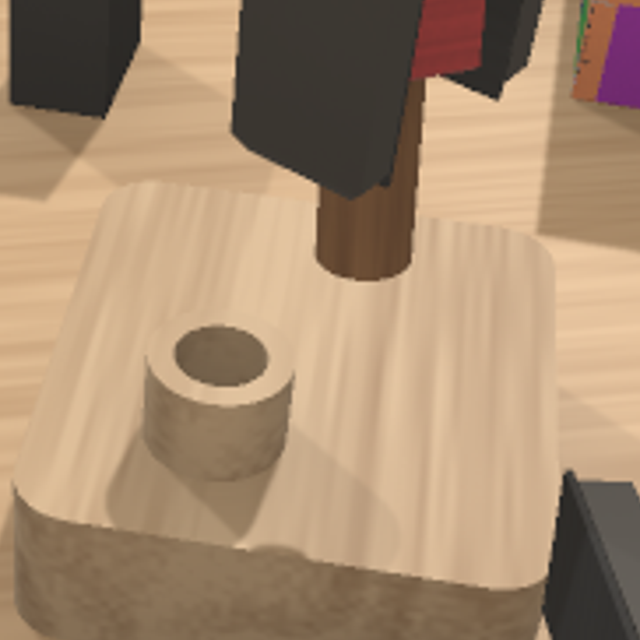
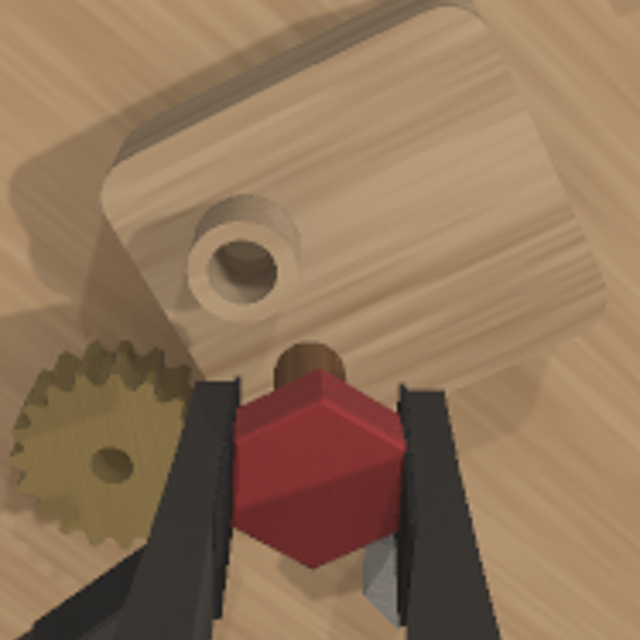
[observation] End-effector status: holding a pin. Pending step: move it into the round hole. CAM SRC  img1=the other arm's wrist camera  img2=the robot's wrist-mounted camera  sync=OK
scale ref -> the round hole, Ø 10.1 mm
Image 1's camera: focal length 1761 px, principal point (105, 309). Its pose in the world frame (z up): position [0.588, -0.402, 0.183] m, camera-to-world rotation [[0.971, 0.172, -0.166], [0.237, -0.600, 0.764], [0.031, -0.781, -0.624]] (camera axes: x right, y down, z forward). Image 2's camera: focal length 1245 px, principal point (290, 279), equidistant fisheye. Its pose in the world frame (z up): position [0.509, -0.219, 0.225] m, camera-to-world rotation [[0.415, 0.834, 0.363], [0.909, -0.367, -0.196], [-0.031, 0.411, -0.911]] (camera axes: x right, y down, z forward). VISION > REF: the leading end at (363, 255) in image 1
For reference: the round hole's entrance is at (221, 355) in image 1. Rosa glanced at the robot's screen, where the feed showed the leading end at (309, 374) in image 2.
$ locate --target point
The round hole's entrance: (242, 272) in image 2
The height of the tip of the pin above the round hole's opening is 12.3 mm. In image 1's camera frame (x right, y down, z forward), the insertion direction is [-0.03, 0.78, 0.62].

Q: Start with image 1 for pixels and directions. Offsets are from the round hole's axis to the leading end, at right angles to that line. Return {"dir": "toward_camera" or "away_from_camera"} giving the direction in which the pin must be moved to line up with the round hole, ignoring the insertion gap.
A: {"dir": "toward_camera"}

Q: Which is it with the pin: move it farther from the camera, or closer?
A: Move it closer to the camera, 3.9 mm.

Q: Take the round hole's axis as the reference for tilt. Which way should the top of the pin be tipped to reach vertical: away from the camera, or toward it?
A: toward
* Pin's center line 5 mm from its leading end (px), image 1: (366, 213)
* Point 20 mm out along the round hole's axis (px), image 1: (236, 200)
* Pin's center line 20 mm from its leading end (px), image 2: (314, 437)
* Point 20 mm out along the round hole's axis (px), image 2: (231, 336)
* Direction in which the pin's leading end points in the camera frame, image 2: [-0.01, -0.31, 0.95]
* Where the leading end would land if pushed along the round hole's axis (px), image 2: (310, 334)
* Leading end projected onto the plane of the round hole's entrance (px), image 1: (349, 348)
